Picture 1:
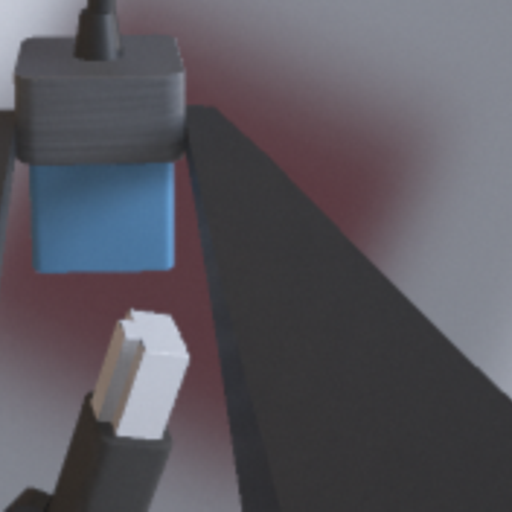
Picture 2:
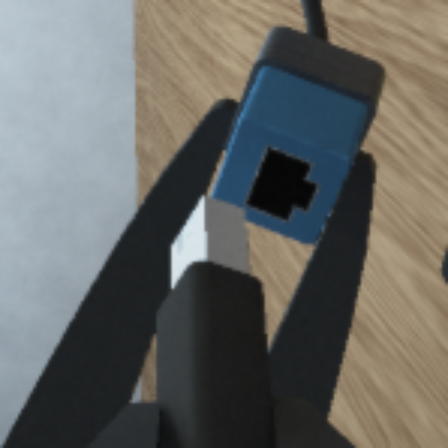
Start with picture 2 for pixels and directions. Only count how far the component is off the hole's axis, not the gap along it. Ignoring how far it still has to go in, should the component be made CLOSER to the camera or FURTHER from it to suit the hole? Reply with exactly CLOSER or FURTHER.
CLOSER
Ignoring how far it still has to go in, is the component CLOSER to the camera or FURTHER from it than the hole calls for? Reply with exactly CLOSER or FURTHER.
FURTHER
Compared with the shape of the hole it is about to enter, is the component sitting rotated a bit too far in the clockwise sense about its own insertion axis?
Yes
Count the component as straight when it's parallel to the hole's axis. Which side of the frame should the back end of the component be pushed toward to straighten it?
Left
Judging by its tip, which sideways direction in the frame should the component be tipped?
Right
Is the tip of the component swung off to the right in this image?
No.
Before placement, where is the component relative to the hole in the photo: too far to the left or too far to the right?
It's too far to the left.
